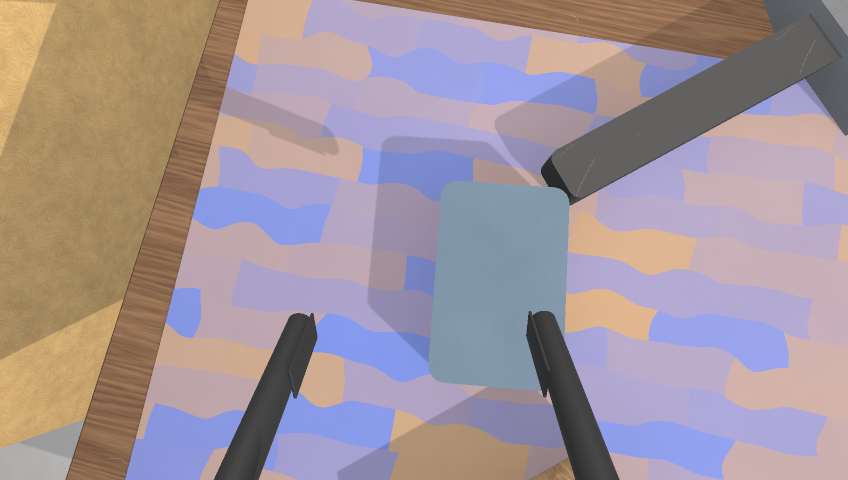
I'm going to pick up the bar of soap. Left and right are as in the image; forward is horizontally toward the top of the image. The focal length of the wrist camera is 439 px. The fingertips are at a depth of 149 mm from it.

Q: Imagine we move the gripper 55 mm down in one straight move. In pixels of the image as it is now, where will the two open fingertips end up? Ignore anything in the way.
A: (347, 317) and (503, 315)

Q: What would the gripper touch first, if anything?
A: The bar of soap

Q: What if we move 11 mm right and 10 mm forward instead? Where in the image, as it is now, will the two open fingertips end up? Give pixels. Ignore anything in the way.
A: (349, 296) and (559, 294)

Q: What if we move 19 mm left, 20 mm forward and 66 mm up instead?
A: (136, 244) and (494, 239)

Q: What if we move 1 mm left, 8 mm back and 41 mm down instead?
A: (337, 338) and (504, 336)

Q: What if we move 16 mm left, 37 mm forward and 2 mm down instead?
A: (277, 220) and (478, 217)
